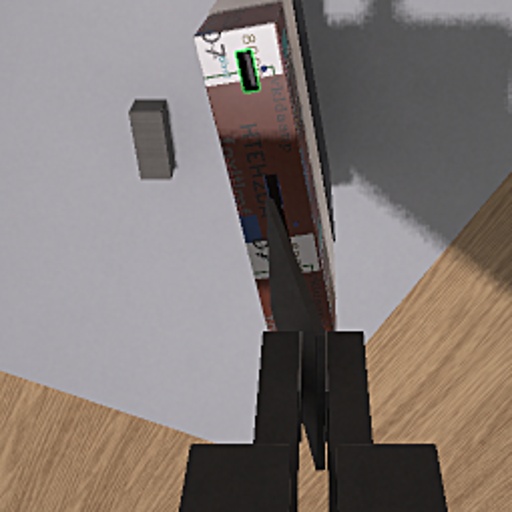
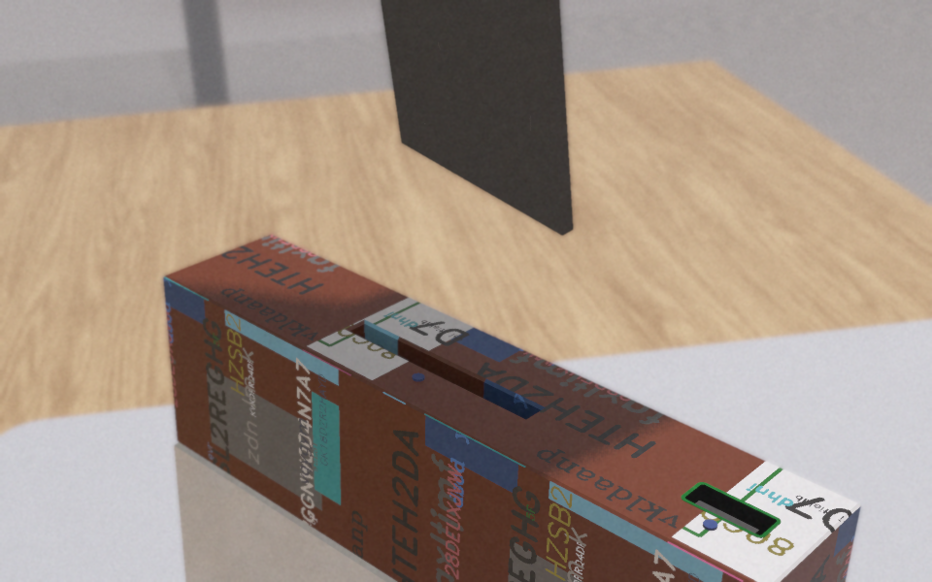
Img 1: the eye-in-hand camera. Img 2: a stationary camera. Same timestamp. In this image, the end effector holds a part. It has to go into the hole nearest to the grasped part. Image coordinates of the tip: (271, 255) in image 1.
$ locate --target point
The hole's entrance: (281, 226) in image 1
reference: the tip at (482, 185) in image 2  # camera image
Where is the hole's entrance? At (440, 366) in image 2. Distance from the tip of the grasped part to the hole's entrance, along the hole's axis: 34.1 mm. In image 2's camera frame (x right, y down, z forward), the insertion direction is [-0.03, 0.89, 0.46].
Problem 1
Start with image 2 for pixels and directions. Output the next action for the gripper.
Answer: Swing the part's back end 7° to the right and 9° further from the camera, pivoting on its tip. Roll it 10° anticlockwise, as seen from its back end. Move the part 6 mm to the left and 5 mm further from the camera. Then push it straight in.
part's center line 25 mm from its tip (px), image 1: (284, 295)
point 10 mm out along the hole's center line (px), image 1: (280, 239)
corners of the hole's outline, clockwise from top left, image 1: (264, 176), (275, 174), (296, 271), (286, 273)
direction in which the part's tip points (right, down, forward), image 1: [-0.20, -0.50, 0.84]
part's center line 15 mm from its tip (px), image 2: (472, 94)
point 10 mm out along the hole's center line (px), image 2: (441, 312)
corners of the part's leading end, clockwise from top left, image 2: (401, 144), (412, 139), (573, 231), (562, 237)
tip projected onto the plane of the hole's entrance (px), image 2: (474, 382)
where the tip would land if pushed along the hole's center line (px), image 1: (276, 207)
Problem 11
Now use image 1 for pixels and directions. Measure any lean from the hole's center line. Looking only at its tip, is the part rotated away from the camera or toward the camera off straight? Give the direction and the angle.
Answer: Away from the camera, 4°
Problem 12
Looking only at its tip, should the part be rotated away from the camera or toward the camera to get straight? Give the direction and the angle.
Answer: Toward the camera, 4°
